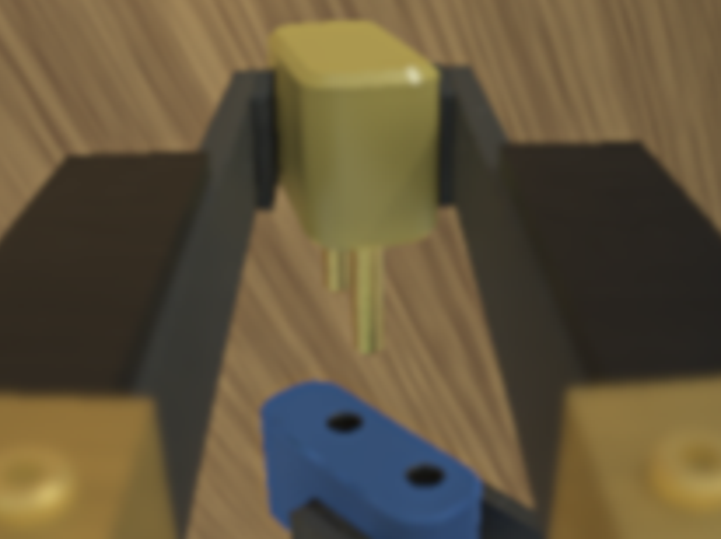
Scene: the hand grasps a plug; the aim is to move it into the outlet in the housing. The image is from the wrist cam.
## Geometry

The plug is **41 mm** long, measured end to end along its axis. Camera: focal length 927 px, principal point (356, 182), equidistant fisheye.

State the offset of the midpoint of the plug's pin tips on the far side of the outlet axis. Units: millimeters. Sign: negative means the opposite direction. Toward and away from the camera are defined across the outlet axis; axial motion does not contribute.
2.2

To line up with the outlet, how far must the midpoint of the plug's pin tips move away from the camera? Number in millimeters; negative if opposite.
-2.2

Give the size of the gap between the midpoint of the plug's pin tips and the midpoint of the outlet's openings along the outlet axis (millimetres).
23.0

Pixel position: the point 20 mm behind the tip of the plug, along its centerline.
(348, 190)

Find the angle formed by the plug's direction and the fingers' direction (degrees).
90

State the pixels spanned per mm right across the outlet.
6.3

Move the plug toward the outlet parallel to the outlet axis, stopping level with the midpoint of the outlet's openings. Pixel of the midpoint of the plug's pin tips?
(355, 440)

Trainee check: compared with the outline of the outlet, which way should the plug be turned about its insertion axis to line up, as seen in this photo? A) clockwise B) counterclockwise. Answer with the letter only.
B

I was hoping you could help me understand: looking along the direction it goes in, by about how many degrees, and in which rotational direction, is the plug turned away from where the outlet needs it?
26° clockwise

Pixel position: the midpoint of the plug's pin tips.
(352, 316)

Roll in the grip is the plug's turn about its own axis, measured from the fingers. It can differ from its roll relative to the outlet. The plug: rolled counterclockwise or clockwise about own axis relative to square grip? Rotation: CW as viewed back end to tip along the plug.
counterclockwise

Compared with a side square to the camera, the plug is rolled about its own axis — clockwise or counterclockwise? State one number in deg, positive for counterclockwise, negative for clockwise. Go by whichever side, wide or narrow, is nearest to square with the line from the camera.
13

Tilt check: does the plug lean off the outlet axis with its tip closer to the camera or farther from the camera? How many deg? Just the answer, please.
0°

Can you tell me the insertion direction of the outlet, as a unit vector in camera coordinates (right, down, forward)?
[0.02, 0.93, 0.36]
